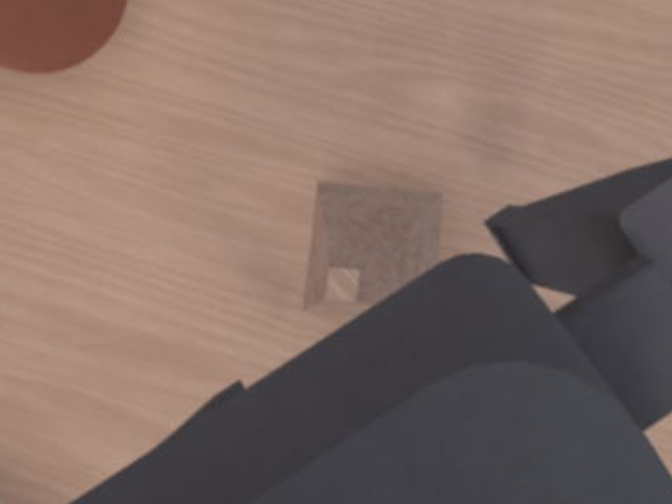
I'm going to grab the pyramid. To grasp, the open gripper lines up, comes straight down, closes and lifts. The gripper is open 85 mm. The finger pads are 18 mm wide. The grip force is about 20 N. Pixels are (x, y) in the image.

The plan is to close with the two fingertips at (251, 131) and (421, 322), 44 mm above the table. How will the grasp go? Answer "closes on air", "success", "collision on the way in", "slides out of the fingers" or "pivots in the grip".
success
